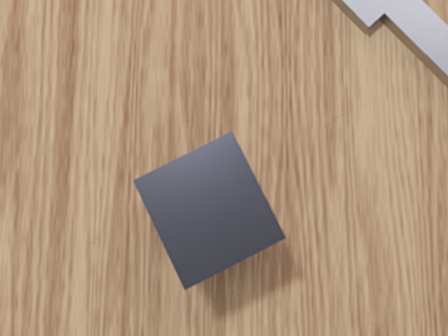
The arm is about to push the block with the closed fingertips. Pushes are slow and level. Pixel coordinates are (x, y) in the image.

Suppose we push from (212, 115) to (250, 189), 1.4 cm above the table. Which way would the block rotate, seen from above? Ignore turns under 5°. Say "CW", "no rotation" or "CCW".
CW
